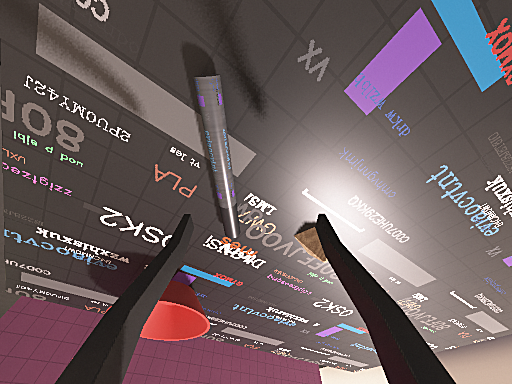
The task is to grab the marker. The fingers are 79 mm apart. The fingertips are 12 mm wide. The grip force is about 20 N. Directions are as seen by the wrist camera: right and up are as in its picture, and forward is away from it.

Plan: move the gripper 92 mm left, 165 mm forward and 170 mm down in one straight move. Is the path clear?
No.

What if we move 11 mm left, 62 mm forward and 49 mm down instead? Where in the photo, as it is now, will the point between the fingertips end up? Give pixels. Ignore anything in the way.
(244, 262)

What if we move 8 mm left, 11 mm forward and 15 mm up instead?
(243, 196)

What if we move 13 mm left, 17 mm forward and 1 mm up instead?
(237, 216)

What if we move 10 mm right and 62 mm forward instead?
(265, 211)
